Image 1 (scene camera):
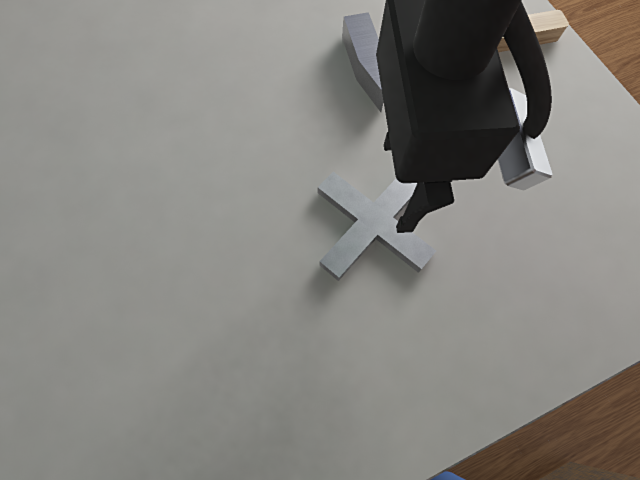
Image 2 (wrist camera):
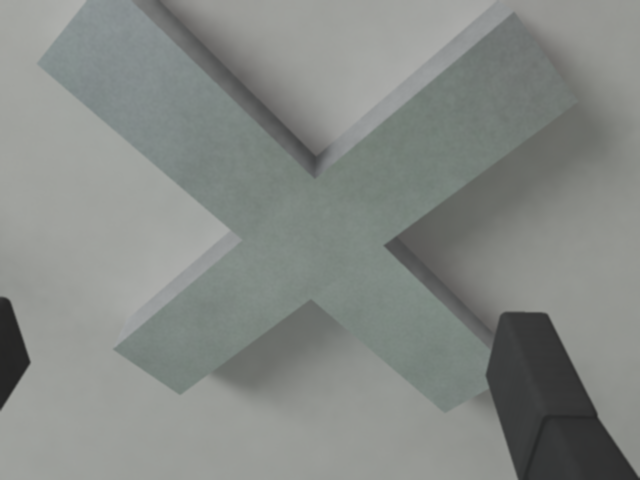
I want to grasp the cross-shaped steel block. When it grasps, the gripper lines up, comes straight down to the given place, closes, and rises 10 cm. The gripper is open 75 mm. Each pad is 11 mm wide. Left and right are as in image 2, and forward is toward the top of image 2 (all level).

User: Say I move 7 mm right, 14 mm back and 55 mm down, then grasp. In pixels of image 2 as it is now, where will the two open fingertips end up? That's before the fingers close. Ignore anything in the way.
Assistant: [162, 231] and [458, 240]

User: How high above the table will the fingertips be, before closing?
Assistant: 10 mm

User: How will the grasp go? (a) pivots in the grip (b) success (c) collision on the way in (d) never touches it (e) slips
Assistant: b

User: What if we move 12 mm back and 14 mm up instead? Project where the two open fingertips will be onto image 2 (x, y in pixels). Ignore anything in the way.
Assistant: [0, 453] and [501, 469]
